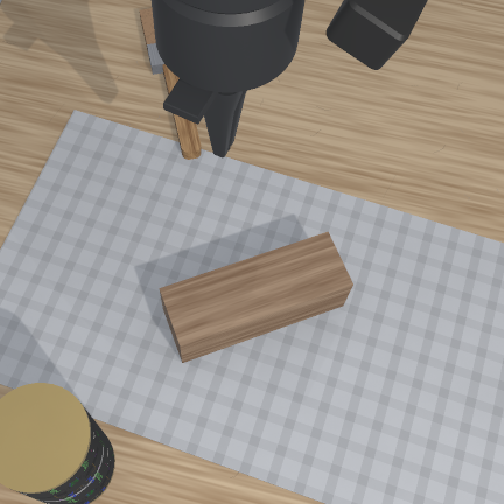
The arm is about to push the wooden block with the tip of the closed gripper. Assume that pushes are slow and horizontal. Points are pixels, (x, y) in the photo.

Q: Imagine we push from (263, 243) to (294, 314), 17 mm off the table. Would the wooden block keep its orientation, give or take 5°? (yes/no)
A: no
